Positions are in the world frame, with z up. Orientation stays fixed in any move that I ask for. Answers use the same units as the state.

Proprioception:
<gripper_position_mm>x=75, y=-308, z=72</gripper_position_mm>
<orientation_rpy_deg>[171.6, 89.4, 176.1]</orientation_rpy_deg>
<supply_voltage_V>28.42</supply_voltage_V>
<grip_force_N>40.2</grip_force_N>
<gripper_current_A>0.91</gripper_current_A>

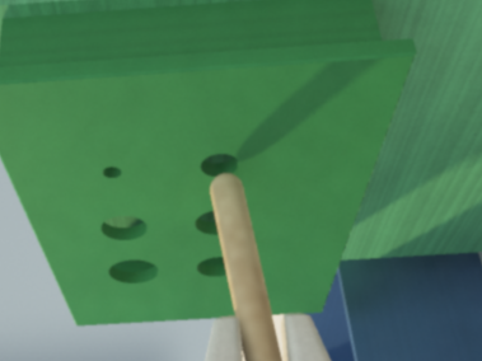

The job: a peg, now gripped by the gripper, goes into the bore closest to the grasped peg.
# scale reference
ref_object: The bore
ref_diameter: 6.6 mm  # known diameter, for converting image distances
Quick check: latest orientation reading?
[171.6, 89.4, 176.1]
